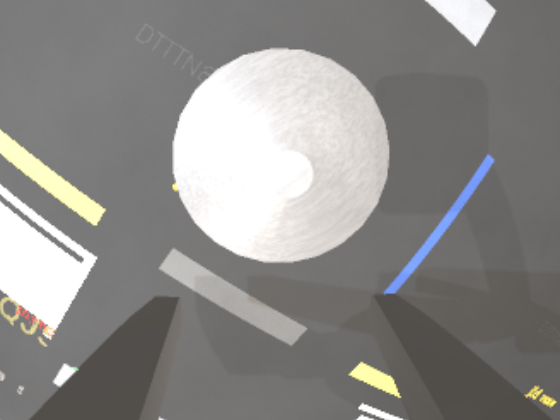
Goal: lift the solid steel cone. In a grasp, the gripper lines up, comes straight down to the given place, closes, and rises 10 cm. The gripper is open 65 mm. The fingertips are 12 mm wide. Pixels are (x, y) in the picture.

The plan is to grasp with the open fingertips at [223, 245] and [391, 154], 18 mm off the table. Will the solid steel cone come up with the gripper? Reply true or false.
false
